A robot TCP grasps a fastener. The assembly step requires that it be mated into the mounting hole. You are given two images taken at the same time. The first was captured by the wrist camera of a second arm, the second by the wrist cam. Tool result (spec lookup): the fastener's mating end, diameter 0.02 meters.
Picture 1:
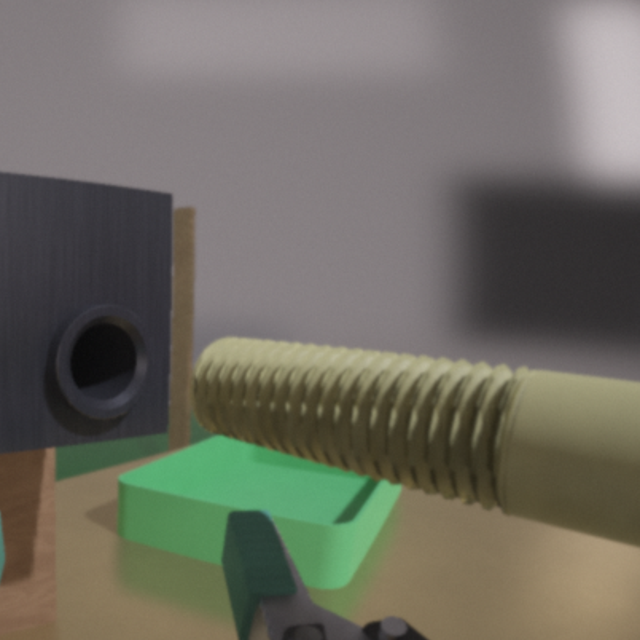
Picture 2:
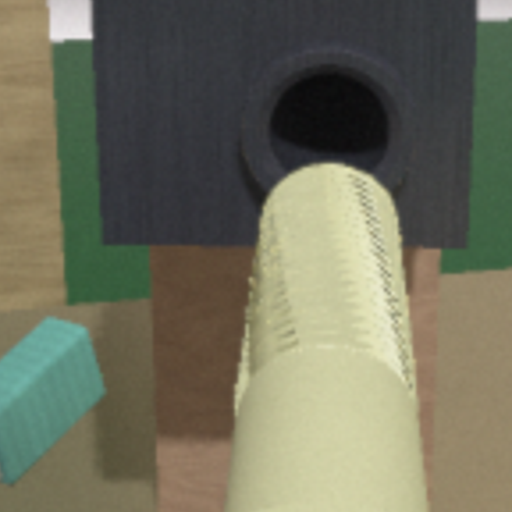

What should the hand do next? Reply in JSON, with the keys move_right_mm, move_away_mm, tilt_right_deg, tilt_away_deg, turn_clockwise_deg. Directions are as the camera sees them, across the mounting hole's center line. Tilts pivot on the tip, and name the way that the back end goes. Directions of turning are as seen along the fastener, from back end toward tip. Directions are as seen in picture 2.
{"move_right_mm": 0.0, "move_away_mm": -0.2, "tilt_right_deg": 0, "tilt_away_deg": 0, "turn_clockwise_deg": 0}
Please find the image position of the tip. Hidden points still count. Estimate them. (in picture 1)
[224, 385]
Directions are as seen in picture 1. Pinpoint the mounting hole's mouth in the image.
[108, 362]
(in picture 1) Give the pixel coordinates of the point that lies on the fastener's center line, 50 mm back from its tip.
[457, 430]
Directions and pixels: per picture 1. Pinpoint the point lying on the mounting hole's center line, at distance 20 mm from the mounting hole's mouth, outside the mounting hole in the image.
[154, 371]
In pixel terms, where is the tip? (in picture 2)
[328, 226]
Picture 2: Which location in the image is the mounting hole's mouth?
[329, 135]
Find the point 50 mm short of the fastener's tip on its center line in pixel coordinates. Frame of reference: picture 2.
[327, 381]
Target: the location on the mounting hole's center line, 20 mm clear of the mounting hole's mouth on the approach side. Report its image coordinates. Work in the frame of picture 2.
[328, 172]
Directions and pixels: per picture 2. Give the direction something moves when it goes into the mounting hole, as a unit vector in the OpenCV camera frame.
[0.02, -0.36, 0.93]
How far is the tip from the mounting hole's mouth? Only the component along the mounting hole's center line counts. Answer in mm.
44.0 mm
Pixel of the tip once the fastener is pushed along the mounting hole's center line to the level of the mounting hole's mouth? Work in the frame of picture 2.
[329, 136]
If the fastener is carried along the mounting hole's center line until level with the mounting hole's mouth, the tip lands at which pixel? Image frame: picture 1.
[108, 363]
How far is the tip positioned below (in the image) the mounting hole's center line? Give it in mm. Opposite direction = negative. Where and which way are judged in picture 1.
0.2
